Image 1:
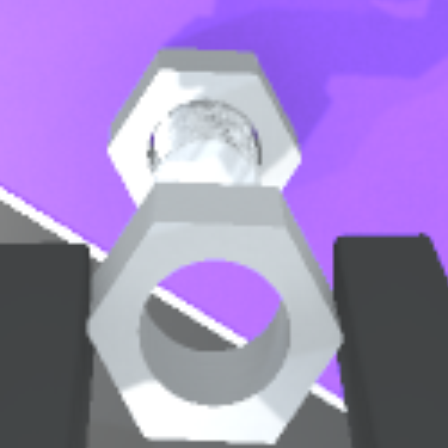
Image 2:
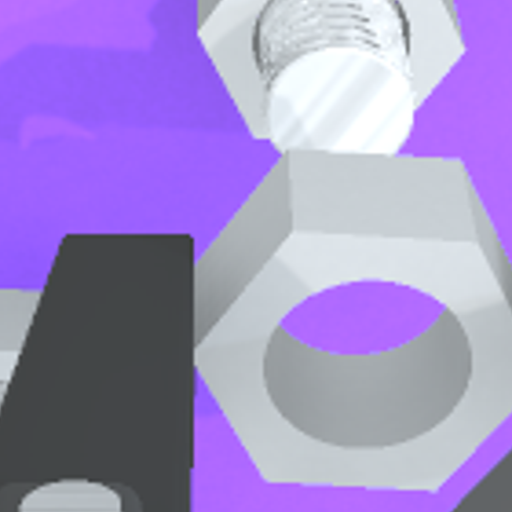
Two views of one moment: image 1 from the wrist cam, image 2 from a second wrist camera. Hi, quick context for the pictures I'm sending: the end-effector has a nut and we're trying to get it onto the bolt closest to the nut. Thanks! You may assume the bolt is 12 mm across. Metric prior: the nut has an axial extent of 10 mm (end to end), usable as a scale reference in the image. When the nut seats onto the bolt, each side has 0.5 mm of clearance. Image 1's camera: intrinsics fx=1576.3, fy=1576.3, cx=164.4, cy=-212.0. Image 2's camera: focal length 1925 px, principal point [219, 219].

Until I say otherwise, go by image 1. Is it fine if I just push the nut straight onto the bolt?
Yes. It's lined up and straight, so guide it straight on.
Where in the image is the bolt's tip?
[206, 193]
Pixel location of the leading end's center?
[211, 284]
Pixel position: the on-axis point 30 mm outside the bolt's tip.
[213, 313]
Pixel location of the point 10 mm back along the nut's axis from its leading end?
[214, 332]
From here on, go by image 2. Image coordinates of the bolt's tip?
[339, 115]
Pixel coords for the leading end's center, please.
[357, 276]
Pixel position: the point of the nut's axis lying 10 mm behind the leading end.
[367, 365]
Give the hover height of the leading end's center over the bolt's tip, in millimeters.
22.7 mm
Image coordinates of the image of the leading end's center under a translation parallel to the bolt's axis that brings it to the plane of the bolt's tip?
[339, 110]
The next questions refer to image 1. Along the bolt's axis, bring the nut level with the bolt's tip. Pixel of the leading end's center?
[206, 196]
